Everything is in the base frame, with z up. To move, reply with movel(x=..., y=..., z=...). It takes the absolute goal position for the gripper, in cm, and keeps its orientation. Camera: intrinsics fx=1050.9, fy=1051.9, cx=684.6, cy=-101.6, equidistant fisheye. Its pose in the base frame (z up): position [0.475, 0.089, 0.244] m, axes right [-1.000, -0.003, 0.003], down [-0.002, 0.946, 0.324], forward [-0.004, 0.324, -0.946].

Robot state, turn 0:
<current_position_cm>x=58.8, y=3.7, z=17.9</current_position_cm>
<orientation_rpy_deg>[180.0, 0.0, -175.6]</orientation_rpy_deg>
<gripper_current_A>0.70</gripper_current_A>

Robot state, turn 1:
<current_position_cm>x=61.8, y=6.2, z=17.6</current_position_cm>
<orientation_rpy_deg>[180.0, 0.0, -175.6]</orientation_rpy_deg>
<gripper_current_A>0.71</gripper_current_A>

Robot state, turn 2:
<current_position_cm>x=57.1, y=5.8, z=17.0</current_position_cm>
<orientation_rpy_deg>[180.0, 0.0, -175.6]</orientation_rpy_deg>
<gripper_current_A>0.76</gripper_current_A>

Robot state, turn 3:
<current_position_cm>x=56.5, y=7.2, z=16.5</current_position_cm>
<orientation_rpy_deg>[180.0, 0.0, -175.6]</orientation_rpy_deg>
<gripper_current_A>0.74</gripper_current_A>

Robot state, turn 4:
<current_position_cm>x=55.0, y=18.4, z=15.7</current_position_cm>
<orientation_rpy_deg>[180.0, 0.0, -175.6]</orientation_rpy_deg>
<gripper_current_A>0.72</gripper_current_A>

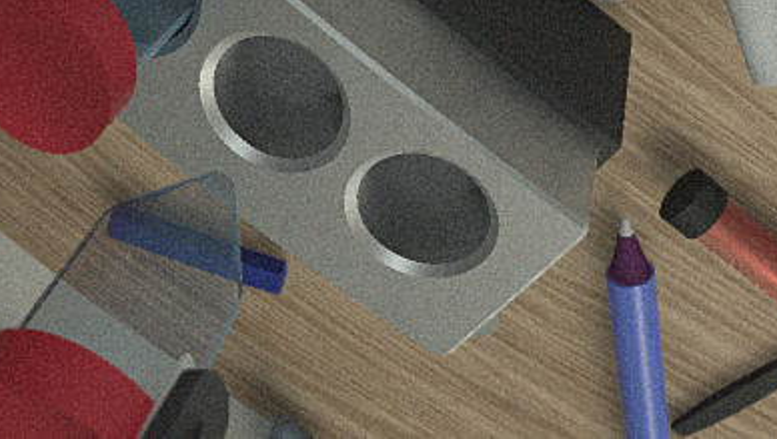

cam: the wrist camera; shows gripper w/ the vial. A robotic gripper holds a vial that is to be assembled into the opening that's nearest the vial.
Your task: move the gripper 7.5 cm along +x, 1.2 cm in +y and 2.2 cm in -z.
movel(x=62.5, y=19.6, z=13.5)
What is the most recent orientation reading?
[180.0, 0.0, -175.6]
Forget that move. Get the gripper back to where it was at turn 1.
movel(x=61.8, y=6.2, z=17.6)
